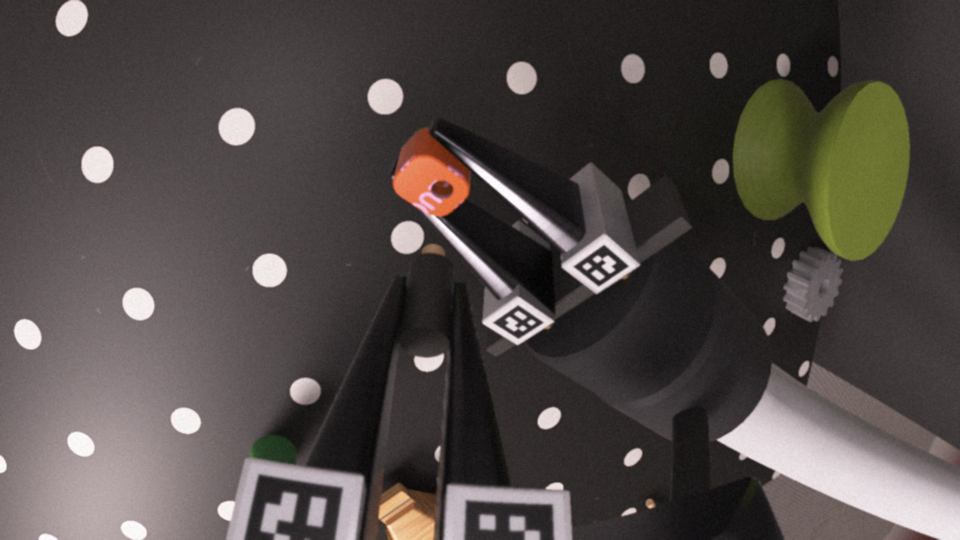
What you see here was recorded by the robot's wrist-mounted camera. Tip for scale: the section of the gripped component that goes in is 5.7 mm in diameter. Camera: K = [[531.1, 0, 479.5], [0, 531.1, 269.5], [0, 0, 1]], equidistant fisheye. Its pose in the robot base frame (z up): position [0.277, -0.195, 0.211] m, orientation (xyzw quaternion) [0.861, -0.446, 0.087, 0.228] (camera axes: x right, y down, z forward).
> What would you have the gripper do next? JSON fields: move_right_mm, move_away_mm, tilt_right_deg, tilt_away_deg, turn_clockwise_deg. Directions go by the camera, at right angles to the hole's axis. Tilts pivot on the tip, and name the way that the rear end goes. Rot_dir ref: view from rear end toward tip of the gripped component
{"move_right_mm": 0.2, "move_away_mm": 0.0, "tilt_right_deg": -1, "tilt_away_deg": 0, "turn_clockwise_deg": 0}

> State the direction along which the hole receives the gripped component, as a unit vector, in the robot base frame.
[0.54, 0.00, -0.84]

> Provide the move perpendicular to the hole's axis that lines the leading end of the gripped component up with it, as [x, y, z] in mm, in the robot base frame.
[0.1, -0.2, 0.1]

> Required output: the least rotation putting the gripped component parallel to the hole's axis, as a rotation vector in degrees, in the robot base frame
[0, 0, 0]
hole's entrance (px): (442, 189)
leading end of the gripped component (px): (433, 252)
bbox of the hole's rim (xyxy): [431, 180, 453, 198]
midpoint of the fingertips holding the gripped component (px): (429, 289)
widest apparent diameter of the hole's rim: 23 px
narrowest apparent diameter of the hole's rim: 18 px
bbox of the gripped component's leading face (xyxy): [421, 243, 445, 260]
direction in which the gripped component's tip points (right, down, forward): [0.01, -0.71, 0.71]
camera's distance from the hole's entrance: 14.8 cm
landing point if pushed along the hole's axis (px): (441, 189)
